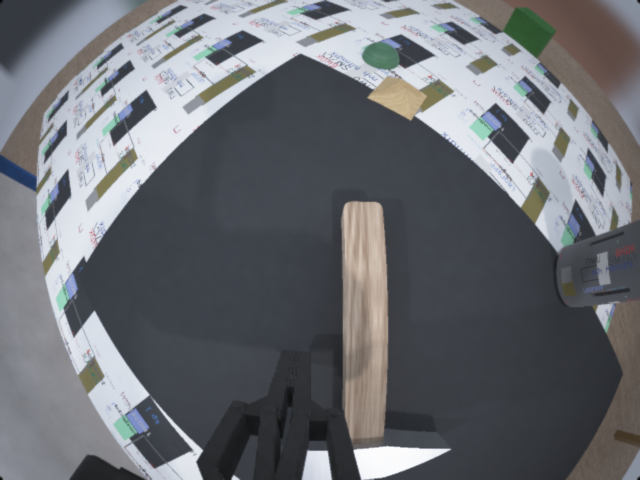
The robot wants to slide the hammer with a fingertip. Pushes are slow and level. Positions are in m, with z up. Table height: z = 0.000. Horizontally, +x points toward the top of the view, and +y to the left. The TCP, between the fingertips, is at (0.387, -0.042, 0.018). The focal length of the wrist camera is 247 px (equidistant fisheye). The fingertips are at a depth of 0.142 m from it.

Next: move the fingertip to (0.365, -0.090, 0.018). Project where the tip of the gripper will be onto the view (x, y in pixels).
(371, 392)

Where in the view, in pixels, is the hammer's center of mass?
(356, 445)

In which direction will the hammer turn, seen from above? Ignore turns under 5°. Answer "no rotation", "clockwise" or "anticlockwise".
clockwise

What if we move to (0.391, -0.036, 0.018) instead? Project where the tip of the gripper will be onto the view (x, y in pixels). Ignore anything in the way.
(287, 356)

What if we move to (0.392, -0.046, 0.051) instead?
(297, 368)
